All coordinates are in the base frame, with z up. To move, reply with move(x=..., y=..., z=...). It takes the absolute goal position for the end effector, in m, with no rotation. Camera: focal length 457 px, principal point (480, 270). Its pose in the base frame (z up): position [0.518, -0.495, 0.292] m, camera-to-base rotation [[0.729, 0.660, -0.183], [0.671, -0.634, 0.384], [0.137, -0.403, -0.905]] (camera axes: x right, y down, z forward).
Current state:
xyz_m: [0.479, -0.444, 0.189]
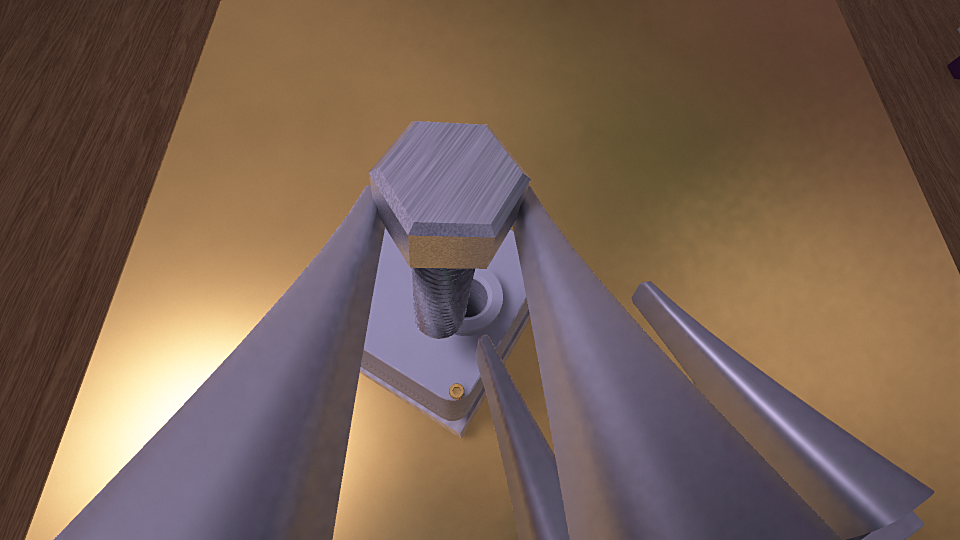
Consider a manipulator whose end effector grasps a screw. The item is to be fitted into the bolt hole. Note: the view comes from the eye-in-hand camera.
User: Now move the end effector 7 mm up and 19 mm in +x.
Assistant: move(x=0.498, y=-0.444, z=0.196)

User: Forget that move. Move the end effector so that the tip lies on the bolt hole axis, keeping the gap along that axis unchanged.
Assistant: move(x=0.474, y=-0.422, z=0.189)
